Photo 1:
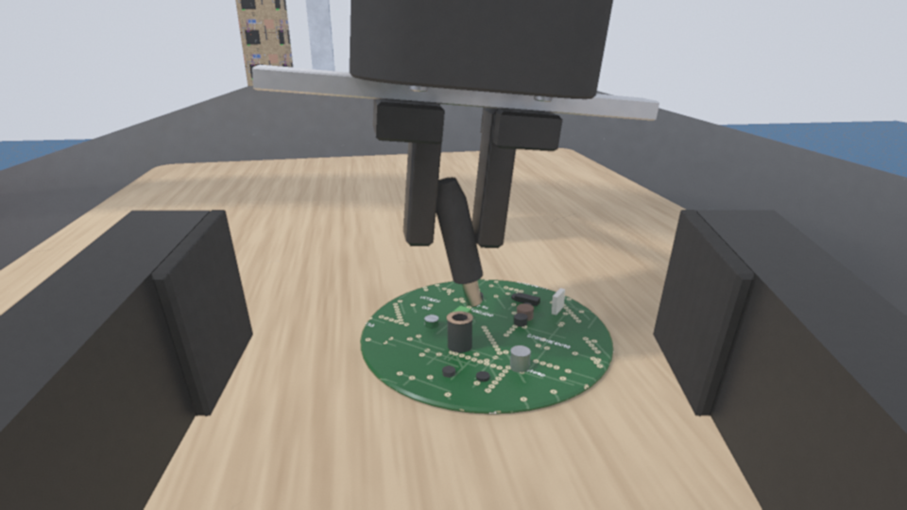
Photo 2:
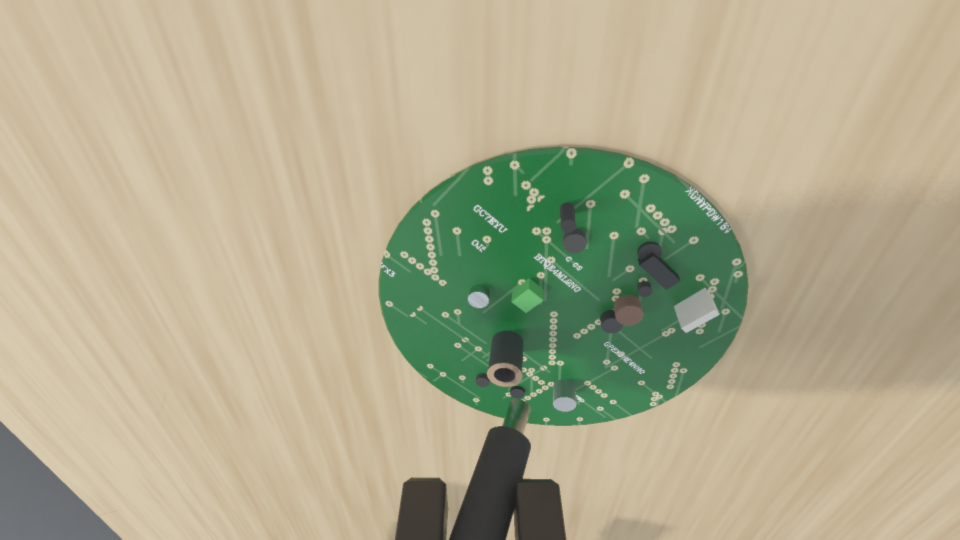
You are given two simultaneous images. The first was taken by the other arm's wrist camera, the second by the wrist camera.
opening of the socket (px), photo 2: [504, 375]
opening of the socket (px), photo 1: [459, 317]

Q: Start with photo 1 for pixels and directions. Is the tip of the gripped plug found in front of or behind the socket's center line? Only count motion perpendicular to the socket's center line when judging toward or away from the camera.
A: in front

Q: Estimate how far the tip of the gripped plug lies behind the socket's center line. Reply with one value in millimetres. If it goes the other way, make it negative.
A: -2
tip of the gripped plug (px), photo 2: [520, 404]
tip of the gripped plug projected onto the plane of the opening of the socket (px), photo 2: [521, 384]
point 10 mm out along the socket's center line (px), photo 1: [459, 292]
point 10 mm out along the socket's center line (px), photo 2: [501, 406]

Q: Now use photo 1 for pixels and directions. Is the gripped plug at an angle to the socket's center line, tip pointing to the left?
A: no
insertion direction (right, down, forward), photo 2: [0.11, -0.60, 0.79]
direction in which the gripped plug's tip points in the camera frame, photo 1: [0.22, 0.89, 0.40]
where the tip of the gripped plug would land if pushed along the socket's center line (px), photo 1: [474, 320]
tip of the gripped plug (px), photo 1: [474, 304]
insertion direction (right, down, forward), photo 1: [0.01, 0.93, 0.38]
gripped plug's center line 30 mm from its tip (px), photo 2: [484, 519]

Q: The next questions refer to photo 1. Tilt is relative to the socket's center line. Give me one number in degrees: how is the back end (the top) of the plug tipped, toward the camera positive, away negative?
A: +2°

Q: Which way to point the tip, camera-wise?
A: Toward the camera.
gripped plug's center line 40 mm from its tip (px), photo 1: [449, 197]

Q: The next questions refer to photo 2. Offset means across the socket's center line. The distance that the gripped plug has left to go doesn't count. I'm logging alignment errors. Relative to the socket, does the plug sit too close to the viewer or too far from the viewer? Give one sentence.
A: It sits too far from the viewer.

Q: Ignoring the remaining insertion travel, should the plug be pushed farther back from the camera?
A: No.

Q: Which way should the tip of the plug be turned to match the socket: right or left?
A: Left

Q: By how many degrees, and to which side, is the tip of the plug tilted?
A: 12° to the right
